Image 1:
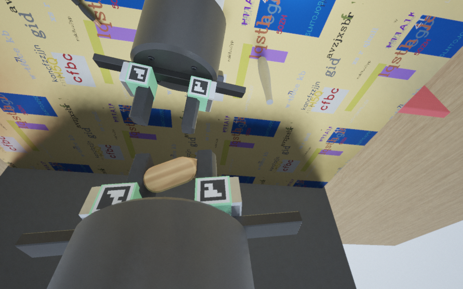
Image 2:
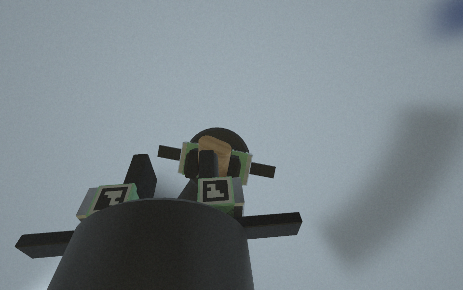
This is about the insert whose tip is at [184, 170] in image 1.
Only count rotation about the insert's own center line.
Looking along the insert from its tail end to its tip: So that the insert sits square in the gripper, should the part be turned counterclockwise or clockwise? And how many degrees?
Clockwise, 16°

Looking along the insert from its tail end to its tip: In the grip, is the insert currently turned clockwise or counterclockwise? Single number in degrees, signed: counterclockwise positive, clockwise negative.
16
